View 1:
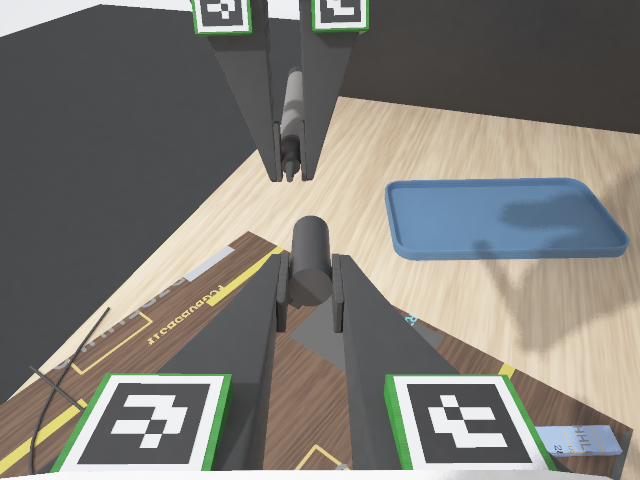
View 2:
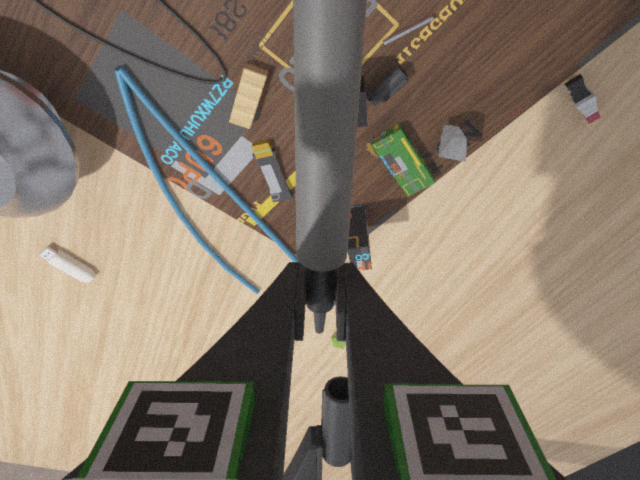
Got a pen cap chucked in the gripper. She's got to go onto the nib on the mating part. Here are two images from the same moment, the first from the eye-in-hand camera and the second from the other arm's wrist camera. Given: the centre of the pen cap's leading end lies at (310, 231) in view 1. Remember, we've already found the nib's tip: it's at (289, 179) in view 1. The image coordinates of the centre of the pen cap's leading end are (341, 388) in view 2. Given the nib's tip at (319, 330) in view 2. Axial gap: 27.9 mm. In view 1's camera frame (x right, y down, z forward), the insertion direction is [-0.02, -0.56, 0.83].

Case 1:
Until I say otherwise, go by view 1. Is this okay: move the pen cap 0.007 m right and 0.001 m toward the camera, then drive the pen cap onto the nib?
Not yet. That move goes the wrong way. Swing the pen cap's back end 8° away from the camera, pivoting on its leading end. Shift the pen cap 0.007 m left and 0.001 m toward the camera. Then slide it straight on.
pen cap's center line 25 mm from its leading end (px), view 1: (310, 278)
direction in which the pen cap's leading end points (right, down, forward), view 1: [-0.02, -0.43, 0.90]
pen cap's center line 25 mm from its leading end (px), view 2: (338, 444)
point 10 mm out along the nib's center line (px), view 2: (318, 355)
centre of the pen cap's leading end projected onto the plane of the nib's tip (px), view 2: (347, 324)
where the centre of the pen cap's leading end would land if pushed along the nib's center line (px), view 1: (311, 184)
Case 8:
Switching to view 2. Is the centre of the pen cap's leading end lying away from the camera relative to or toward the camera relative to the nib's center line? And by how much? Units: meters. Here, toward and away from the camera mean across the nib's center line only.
away, 0.002 m
